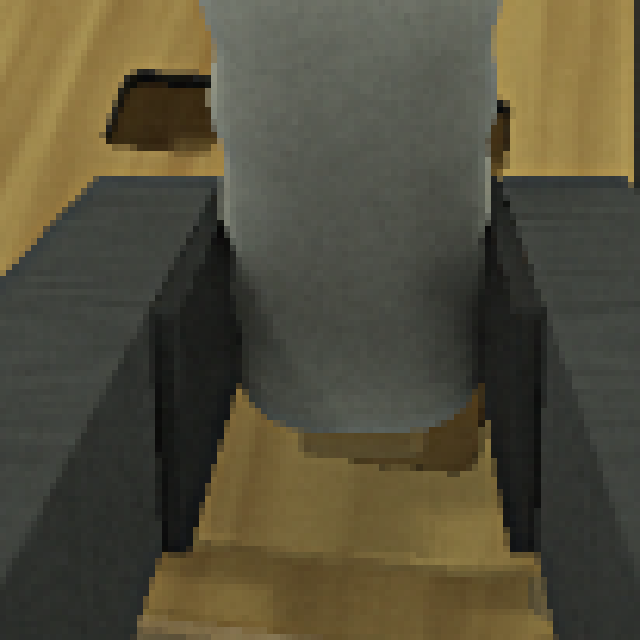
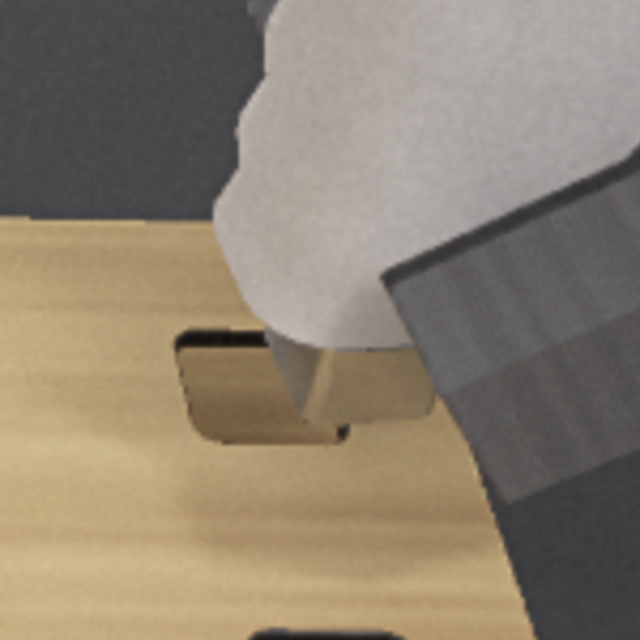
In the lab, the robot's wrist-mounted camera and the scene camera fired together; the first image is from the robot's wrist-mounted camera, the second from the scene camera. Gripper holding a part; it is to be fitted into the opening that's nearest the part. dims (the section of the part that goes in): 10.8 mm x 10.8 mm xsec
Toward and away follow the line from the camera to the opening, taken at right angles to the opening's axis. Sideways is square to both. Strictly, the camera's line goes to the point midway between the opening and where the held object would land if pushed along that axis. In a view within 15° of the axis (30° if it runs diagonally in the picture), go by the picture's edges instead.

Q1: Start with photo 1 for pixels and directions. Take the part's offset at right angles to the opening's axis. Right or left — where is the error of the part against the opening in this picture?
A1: Left
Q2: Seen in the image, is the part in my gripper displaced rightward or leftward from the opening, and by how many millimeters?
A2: Leftward, 4.5 mm
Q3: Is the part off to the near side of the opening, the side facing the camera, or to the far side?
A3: near
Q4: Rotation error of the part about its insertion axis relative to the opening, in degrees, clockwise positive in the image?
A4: -7
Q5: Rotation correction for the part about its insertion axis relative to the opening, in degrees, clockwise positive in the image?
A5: +7
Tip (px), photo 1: [362, 408]
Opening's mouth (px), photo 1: [413, 410]
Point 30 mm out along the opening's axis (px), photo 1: [417, 176]
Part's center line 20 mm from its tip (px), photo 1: [359, 252]
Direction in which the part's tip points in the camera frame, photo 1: [0.00, 0.74, 0.68]
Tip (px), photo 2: [345, 375]
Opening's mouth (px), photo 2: [259, 386]
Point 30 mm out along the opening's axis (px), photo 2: [347, 118]
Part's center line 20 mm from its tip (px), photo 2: [410, 195]
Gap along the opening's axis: 6.0 mm
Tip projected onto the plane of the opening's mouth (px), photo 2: [327, 423]
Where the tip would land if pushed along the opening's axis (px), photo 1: [363, 448]
